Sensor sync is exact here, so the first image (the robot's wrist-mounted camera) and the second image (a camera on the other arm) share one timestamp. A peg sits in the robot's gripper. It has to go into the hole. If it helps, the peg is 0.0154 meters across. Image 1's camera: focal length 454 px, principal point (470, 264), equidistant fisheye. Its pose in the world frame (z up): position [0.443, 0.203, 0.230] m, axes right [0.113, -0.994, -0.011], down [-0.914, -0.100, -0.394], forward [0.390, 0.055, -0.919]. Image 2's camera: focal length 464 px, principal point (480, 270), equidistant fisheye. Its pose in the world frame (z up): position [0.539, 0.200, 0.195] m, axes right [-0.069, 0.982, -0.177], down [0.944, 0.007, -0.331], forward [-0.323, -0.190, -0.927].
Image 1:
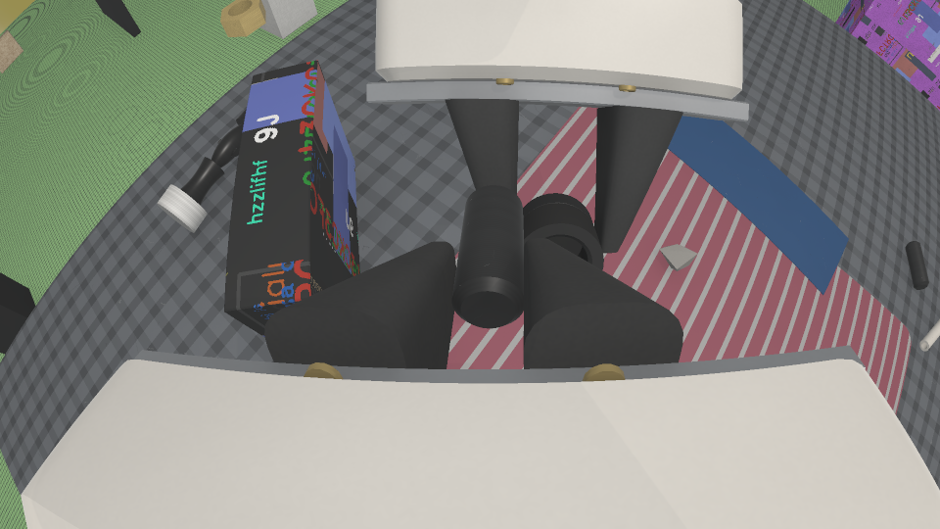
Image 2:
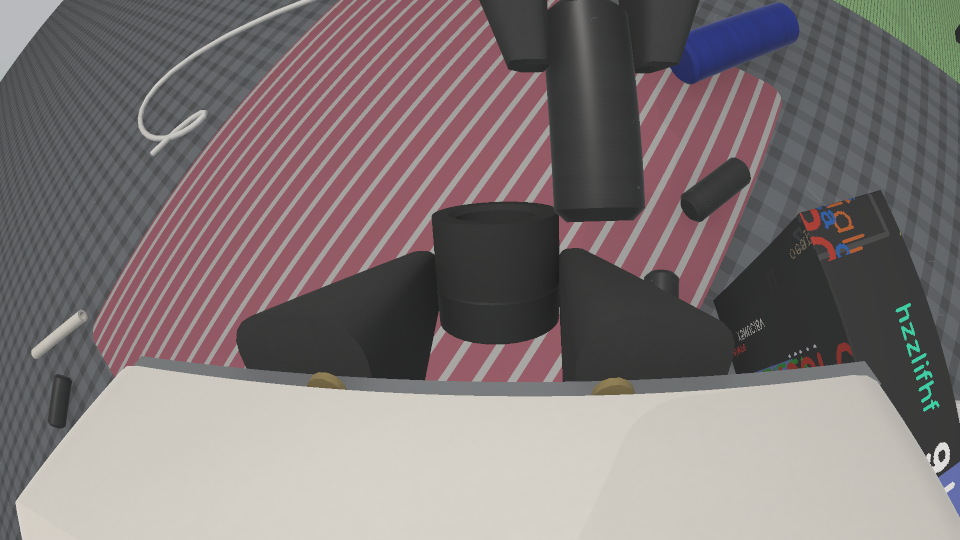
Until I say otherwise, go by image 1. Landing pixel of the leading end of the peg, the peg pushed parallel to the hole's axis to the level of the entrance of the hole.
(494, 203)
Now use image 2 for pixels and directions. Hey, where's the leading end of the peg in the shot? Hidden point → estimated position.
(600, 221)
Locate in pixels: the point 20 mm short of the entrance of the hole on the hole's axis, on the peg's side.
(490, 114)
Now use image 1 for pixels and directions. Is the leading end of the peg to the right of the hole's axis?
no
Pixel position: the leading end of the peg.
(494, 205)
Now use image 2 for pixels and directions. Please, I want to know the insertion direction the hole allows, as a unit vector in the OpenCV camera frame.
[0.05, 0.95, 0.29]
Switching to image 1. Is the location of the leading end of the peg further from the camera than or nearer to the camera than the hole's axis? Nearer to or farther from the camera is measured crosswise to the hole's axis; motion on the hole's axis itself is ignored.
nearer
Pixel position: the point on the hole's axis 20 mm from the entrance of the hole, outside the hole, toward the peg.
(565, 304)
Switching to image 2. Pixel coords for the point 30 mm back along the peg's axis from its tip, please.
(587, 49)
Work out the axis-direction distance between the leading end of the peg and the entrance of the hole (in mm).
1.3 mm
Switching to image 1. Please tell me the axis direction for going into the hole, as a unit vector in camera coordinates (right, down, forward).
[0.10, -0.50, 0.86]
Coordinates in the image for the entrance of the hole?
(559, 264)
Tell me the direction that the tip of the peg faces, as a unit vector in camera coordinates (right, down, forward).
[0.07, -0.66, 0.74]
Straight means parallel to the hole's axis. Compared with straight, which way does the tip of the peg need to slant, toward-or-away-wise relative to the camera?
Away from the camera
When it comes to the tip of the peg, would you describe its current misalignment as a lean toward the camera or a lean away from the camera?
Toward
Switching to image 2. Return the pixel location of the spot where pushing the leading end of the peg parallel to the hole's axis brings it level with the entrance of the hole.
(600, 228)
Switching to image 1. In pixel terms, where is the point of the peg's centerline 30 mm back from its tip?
(489, 283)
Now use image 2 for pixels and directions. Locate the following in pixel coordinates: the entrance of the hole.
(495, 211)
